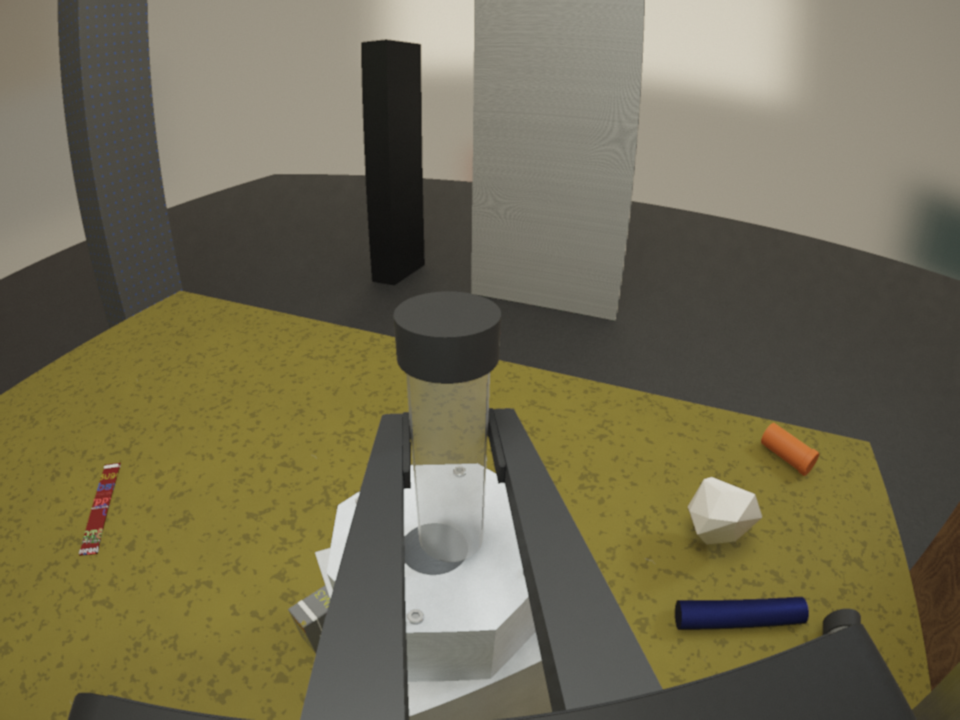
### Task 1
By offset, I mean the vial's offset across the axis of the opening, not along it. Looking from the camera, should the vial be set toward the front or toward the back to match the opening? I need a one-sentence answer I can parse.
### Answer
It should be set toward the front.

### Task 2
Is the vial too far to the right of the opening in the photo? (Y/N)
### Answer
Y

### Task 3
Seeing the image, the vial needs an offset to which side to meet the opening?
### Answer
The left
